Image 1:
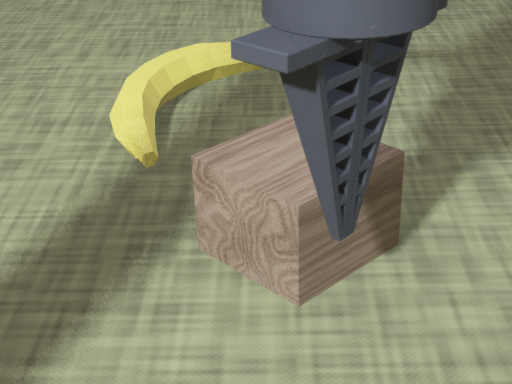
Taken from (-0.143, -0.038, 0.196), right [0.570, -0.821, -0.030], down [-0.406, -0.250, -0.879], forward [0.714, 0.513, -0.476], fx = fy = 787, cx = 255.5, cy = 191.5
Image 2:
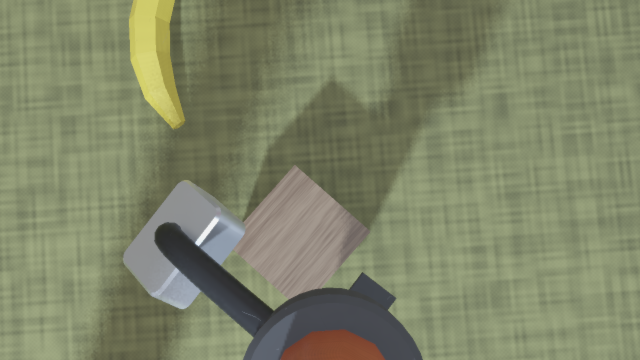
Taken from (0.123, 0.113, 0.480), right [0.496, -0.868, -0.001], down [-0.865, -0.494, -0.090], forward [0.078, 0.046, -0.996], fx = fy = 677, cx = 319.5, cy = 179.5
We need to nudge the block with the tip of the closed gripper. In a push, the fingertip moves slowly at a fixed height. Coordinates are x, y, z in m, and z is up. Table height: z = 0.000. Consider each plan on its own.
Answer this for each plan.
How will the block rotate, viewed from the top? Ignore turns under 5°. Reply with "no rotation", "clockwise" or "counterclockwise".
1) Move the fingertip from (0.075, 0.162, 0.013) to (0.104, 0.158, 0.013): clockwise
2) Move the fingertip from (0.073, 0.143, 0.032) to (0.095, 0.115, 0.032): counterclockwise
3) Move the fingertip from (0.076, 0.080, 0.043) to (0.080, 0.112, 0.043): clockwise
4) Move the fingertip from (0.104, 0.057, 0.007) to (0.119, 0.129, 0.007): no rotation
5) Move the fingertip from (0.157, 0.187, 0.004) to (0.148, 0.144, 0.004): clockwise
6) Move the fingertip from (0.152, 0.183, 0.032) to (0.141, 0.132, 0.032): clockwise
